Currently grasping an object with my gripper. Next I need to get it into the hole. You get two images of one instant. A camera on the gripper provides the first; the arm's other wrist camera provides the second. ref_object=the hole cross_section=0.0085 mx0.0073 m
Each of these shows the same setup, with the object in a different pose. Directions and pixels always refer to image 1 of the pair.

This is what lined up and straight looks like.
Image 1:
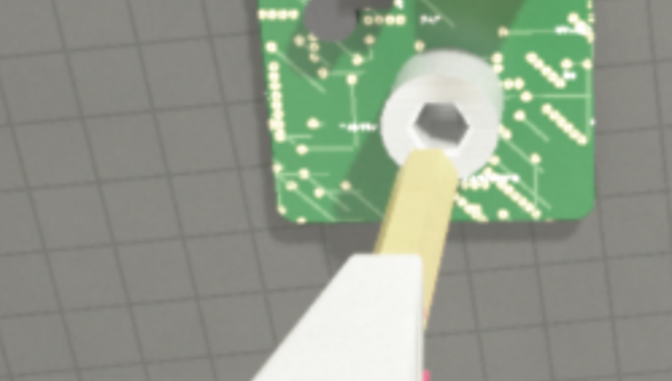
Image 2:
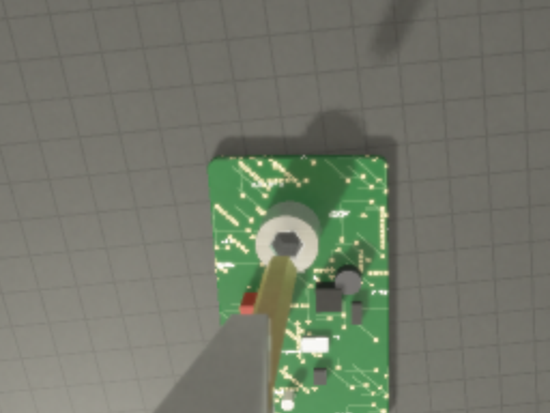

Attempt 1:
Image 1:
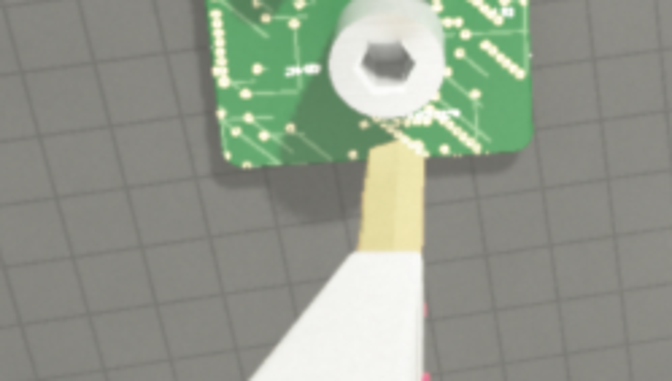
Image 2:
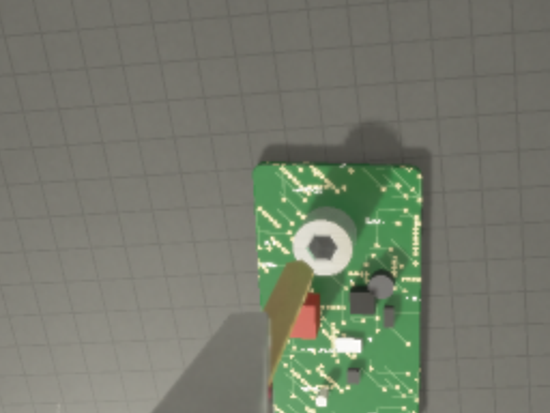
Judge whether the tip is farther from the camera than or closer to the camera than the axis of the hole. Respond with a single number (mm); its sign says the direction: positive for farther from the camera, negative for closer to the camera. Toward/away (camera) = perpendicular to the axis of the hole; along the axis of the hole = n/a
3.7
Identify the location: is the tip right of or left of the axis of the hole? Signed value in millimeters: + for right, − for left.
2.0
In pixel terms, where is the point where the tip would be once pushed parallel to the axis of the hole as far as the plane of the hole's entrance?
(399, 90)
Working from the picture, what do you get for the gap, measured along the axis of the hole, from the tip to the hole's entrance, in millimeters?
24.6

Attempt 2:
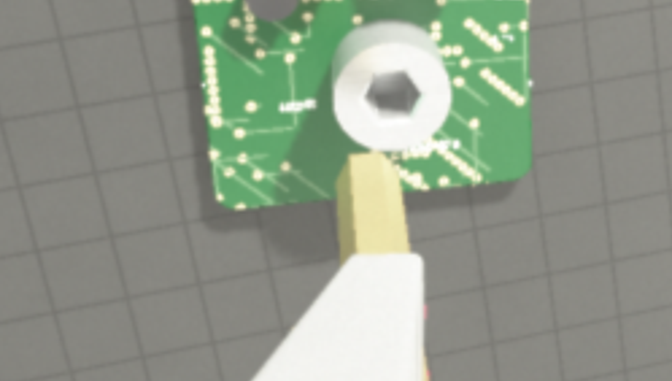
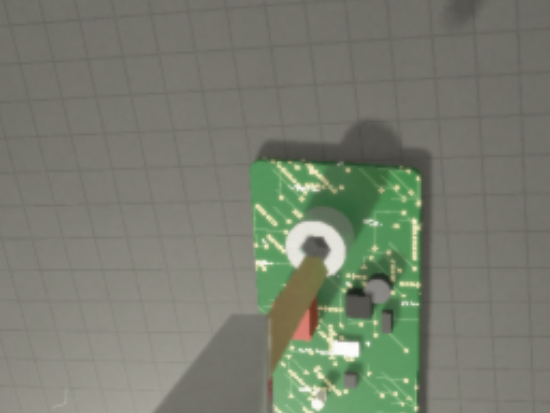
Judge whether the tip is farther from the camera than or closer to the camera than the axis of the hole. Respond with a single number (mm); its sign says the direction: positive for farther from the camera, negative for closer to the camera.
2.9
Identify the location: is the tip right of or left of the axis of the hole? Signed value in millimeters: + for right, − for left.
-5.1
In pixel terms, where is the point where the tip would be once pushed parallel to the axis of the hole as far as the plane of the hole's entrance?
(360, 122)
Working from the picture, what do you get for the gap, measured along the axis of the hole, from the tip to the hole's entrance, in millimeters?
18.1

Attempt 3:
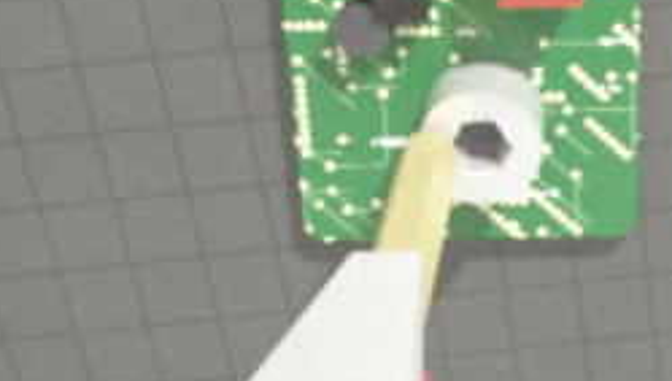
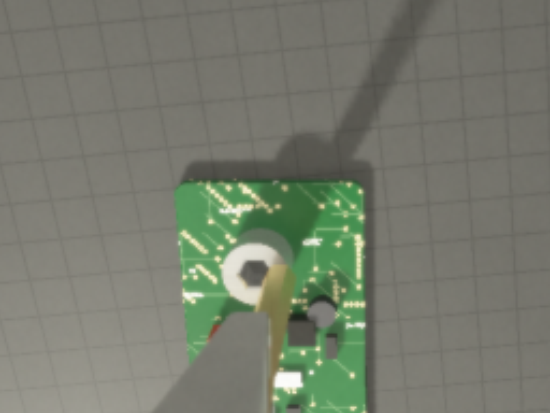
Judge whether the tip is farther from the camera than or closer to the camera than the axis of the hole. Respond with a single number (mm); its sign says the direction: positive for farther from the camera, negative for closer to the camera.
1.3
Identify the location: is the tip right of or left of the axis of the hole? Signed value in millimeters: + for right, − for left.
-6.3
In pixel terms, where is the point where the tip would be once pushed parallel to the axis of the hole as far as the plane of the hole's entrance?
(431, 149)
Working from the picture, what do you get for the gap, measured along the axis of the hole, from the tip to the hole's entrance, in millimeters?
1.7
